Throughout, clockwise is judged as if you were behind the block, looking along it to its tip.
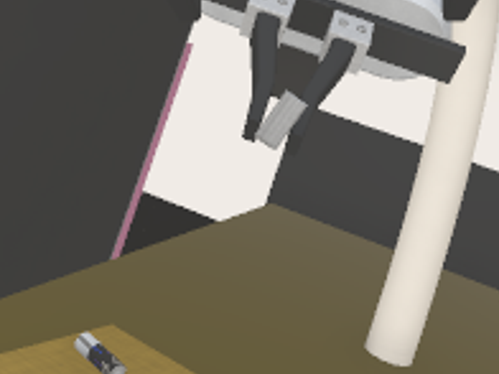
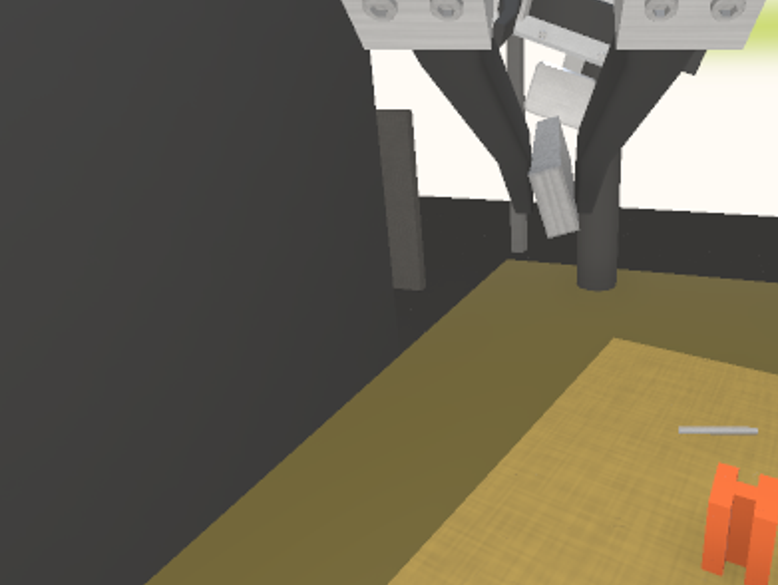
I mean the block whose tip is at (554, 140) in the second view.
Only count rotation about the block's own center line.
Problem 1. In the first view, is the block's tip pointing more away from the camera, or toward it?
toward
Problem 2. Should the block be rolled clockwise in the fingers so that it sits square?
yes
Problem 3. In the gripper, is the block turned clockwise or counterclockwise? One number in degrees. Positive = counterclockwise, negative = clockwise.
+16
